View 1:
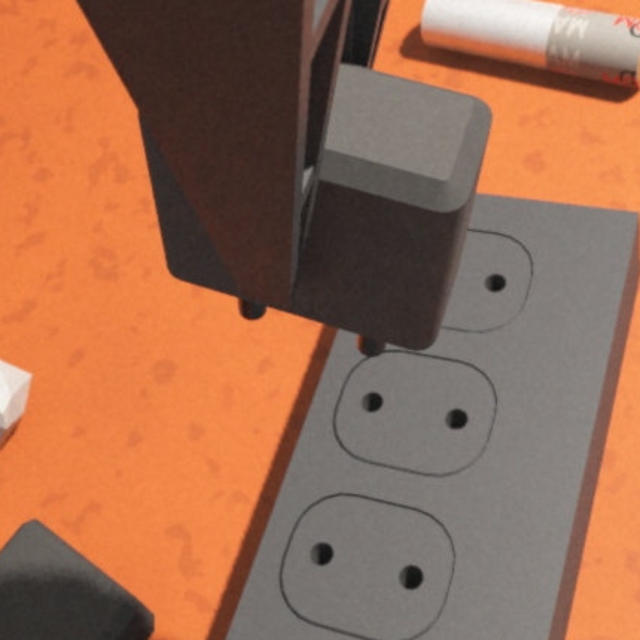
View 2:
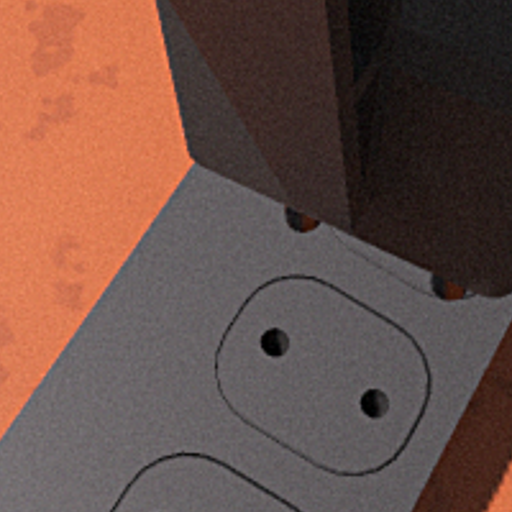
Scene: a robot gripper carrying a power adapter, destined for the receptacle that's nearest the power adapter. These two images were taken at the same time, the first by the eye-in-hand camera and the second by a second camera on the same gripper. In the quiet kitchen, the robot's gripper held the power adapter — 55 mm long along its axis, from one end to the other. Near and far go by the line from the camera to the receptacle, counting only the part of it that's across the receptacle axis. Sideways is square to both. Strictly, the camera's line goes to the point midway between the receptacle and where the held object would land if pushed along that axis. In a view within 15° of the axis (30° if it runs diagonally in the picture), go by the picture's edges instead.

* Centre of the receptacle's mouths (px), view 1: [365, 565]
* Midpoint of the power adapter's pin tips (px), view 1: [311, 327]
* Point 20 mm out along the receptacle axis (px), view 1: [344, 527]
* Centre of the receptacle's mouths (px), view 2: [324, 373]
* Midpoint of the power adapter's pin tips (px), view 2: [375, 251]
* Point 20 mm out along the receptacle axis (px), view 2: [350, 336]
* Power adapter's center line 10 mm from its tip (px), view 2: [375, 209]
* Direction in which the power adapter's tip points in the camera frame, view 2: [0.00, 0.55, 0.84]
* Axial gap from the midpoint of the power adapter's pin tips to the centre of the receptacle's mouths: 75 mm
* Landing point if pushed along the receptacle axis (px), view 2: [271, 416]
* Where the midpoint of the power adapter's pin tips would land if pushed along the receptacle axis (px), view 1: [398, 519]
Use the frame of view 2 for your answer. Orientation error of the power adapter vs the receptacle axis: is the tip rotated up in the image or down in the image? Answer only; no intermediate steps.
Down
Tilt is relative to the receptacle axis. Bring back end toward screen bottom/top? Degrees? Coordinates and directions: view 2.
Toward screen bottom, 7°
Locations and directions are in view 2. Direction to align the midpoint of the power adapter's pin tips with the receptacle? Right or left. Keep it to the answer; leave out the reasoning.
Right
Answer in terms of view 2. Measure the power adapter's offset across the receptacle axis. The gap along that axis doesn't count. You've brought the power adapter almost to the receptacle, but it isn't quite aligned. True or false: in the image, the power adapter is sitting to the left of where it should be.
True
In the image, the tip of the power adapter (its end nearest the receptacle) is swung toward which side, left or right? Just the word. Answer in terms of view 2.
right
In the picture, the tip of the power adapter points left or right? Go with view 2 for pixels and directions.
right
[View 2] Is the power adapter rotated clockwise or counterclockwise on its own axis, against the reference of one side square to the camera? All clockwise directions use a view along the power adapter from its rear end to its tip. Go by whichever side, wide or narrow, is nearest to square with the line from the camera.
Clockwise
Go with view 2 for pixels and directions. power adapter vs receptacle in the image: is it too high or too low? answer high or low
low
